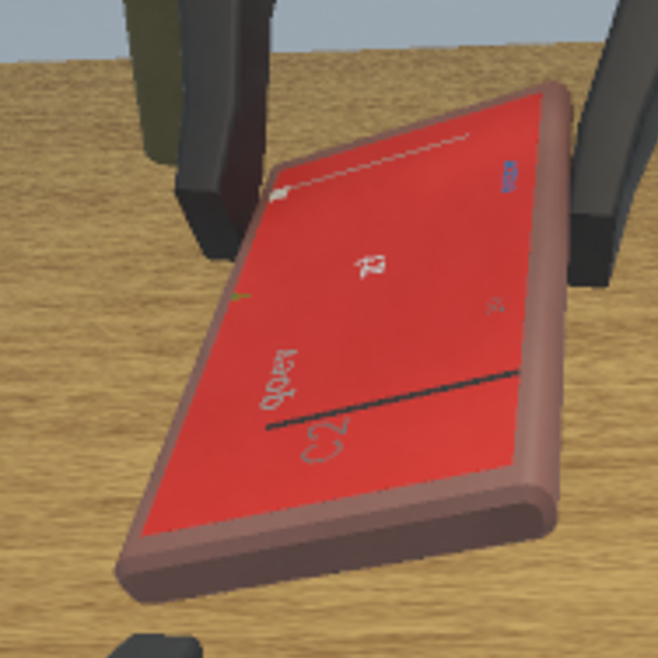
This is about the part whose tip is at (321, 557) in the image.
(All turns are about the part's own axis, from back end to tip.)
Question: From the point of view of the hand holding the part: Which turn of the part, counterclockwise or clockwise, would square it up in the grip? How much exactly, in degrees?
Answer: 17 degrees counterclockwise
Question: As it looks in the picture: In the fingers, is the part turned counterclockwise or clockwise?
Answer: Counterclockwise
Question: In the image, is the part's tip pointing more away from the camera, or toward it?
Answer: Toward
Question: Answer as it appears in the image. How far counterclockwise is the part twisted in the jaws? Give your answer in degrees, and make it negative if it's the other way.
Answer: 17
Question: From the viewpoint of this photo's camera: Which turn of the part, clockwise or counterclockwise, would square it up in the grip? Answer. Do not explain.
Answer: Clockwise
